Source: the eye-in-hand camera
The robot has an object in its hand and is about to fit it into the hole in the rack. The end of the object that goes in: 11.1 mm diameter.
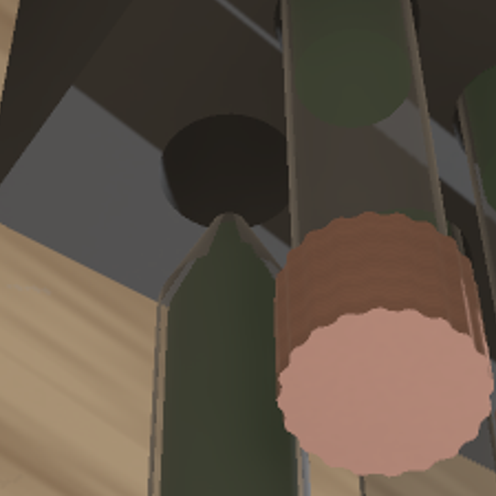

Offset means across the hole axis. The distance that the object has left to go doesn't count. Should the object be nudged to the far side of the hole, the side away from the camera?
Yes
